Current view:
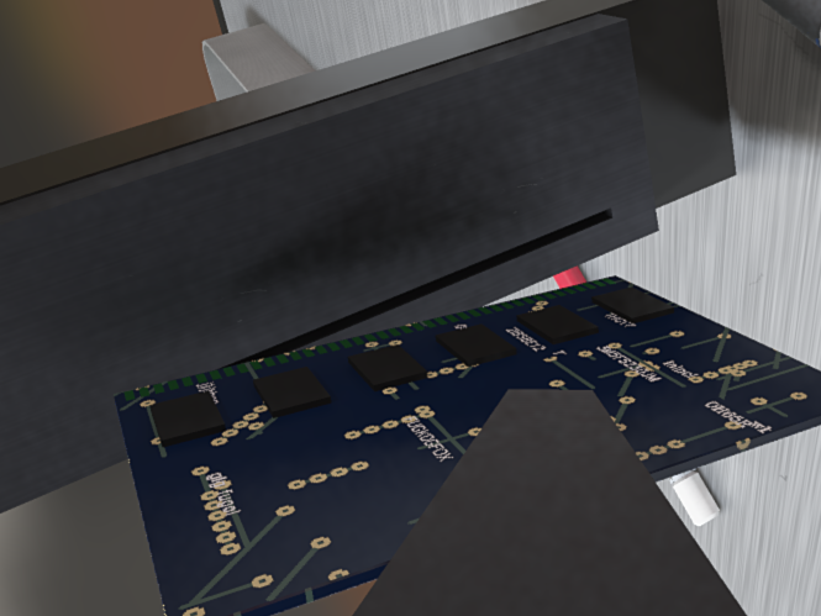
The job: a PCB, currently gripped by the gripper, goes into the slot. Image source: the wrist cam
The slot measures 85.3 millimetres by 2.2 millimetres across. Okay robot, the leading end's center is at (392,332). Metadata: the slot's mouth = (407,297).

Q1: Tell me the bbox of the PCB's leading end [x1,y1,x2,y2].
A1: [128, 277, 605, 400]
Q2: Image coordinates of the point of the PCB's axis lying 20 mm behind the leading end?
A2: (437,373)
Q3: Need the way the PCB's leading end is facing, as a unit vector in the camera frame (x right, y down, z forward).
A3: [-0.45, -0.21, 0.87]
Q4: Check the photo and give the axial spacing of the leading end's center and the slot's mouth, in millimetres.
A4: 9.7
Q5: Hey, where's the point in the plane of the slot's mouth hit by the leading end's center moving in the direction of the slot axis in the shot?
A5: (372,311)
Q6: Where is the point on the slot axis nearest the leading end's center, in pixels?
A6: (428,317)
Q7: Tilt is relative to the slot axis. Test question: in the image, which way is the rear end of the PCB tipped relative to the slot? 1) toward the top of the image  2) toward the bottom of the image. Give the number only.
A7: 1
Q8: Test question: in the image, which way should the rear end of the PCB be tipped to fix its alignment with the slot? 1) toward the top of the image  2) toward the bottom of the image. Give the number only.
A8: 2
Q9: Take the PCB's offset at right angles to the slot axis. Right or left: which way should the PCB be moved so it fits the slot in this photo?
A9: right
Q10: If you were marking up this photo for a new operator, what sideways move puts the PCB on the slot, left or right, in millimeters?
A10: Right, 6.4 mm
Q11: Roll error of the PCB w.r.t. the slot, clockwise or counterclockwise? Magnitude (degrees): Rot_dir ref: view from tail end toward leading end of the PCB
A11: 10° clockwise
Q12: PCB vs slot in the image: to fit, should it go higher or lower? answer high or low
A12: high
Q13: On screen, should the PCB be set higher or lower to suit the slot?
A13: higher
